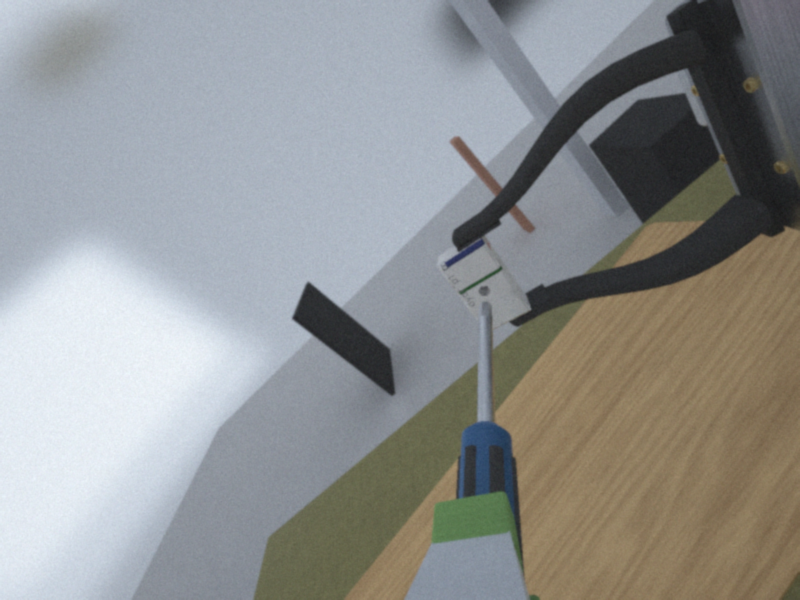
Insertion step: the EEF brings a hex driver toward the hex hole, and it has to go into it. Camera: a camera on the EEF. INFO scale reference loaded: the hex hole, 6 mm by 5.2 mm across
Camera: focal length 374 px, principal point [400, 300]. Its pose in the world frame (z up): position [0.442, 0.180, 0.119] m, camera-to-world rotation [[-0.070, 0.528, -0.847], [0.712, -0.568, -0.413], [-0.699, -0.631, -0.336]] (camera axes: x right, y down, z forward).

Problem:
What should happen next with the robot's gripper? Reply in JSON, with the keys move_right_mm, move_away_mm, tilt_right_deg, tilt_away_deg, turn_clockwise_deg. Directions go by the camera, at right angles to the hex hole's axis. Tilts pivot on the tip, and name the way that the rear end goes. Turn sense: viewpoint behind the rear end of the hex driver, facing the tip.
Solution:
{"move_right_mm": 0.5, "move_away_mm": 1.1, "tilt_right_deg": 4, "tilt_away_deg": -11, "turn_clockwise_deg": 0}
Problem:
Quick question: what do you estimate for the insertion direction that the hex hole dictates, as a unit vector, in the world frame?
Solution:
[-0.99, 0.00, -0.10]
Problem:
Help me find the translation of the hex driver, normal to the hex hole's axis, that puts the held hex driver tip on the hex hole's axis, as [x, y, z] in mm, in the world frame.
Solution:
[0.1, -0.2, -1.2]
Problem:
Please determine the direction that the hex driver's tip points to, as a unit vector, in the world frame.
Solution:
[-0.99, 0.16, 0.02]
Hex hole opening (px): [484, 291]
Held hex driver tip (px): [485, 305]
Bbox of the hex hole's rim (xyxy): [478, 286, 490, 295]
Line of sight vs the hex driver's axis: 39 deg
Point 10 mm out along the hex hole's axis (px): [485, 300]
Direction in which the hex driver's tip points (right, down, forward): [0.17, -0.62, 0.76]
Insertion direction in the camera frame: [0.14, -0.46, 0.88]
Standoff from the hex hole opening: 16.5 mm
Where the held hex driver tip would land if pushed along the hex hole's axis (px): [483, 289]
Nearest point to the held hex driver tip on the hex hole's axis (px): [486, 307]
